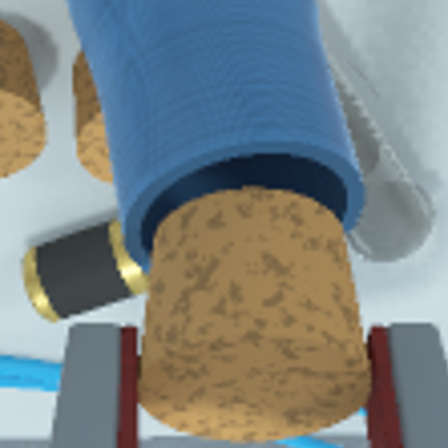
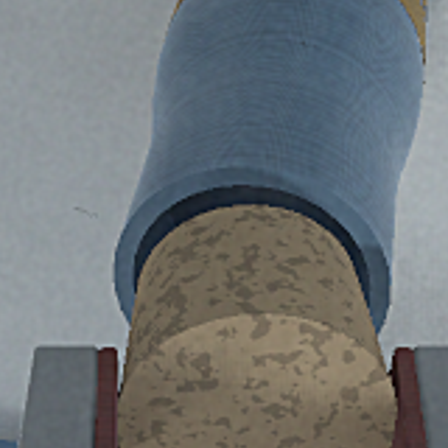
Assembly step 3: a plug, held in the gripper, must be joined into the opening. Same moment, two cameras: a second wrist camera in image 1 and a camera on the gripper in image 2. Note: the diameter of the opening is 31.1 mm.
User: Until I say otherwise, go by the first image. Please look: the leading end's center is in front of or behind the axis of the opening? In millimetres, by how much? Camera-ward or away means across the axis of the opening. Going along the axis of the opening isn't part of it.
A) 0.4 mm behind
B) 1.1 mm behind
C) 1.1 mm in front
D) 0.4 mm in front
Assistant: B
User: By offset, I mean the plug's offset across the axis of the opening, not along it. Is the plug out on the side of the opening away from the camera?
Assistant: Yes
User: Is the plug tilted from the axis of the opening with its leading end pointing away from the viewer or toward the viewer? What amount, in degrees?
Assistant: 2 deg away
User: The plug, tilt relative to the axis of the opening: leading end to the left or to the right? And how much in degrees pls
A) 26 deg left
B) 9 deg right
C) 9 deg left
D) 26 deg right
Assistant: B
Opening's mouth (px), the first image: (244, 221)
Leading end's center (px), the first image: (248, 246)
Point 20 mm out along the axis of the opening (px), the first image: (270, 338)
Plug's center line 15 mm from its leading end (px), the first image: (251, 335)
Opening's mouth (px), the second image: (250, 287)
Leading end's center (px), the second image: (246, 298)
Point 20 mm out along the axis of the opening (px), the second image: (231, 386)
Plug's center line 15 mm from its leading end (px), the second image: (252, 374)
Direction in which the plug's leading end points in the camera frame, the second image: [0.00, -0.66, 0.75]
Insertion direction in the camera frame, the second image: [0.16, -0.64, 0.75]
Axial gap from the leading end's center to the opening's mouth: 3.8 mm
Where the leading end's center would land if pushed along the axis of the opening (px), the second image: (250, 280)
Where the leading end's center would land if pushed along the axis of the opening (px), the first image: (244, 225)
